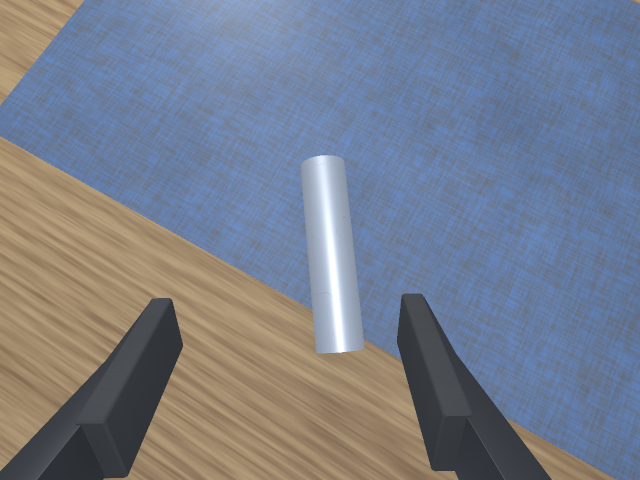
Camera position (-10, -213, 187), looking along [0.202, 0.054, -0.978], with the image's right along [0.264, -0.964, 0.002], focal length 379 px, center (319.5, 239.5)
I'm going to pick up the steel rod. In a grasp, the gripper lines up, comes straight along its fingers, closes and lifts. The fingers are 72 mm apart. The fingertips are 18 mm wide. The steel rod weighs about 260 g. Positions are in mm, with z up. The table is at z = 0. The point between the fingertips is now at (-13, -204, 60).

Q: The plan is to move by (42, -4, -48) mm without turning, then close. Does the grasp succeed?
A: Yes

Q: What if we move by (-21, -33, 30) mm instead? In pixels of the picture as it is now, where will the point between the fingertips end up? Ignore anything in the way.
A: (389, 449)

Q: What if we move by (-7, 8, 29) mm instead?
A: (240, 341)
